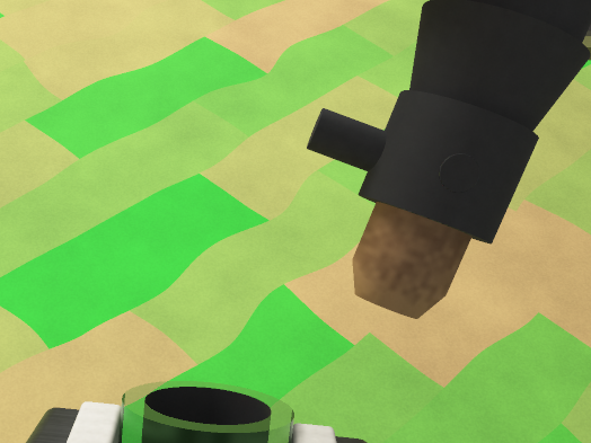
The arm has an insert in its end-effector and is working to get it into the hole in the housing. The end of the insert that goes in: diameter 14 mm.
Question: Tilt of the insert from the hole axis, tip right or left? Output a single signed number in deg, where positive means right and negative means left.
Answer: -15
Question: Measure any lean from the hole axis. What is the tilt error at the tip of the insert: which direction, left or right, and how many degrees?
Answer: Left, 15°
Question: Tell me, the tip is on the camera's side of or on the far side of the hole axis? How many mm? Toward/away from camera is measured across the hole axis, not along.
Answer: 23.3 mm to the far side
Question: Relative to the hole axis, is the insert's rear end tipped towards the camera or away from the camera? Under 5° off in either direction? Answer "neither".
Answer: neither
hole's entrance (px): (207, 404)
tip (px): (386, 306)
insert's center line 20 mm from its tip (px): (442, 174)
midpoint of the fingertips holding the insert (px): (512, 5)
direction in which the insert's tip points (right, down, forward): [-0.35, 0.92, 0.18]
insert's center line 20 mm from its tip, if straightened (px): (405, 165)
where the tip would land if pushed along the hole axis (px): (376, 380)
